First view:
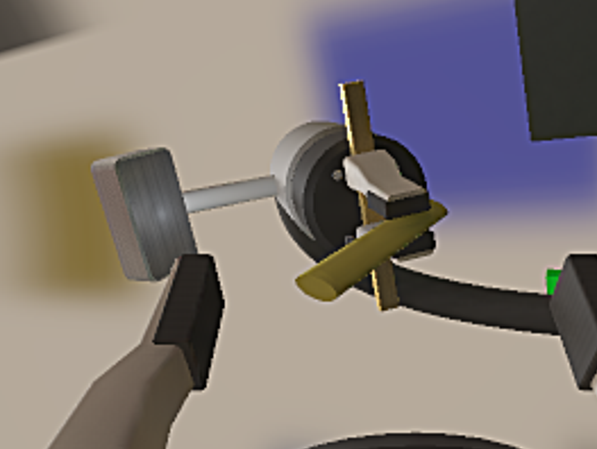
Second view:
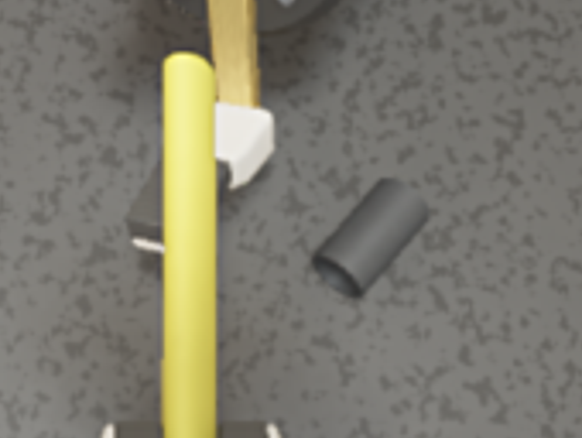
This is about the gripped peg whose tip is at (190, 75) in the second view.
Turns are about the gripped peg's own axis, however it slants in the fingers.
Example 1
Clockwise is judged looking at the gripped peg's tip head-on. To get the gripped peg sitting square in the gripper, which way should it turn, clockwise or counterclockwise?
counterclockwise
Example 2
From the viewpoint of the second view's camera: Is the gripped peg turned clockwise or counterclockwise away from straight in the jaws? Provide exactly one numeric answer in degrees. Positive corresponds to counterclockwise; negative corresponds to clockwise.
16
